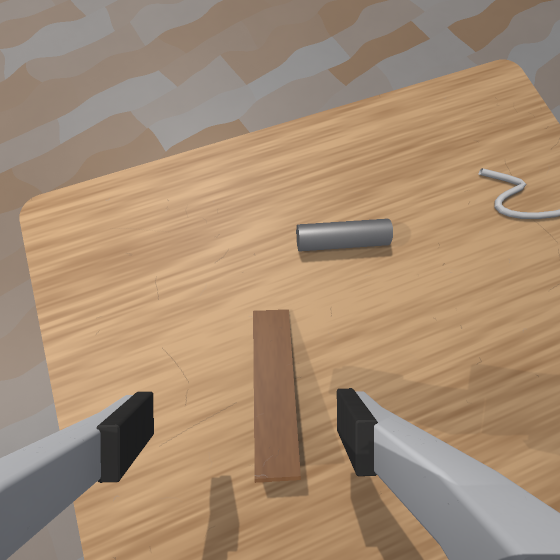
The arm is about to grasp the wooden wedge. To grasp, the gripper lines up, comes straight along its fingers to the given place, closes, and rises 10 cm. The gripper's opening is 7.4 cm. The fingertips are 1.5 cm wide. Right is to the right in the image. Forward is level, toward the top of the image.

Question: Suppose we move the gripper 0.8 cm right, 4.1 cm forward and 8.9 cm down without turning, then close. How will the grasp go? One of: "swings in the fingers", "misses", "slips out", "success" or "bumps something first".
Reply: slips out

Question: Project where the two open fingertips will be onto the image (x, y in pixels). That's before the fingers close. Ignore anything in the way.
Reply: (215, 330) and (319, 329)

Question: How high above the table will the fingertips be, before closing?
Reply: 1.1 cm

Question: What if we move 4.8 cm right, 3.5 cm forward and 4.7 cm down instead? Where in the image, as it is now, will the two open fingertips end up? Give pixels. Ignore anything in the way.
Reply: (273, 334) and (400, 333)

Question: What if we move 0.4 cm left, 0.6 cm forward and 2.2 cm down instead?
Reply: (162, 392) and (318, 389)

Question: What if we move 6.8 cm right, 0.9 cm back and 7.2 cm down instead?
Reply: (304, 409) and (421, 407)

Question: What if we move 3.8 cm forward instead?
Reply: (162, 319) and (332, 317)

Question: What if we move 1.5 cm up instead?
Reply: (139, 419) and (344, 416)

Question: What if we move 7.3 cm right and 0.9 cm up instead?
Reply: (340, 416) and (529, 412)
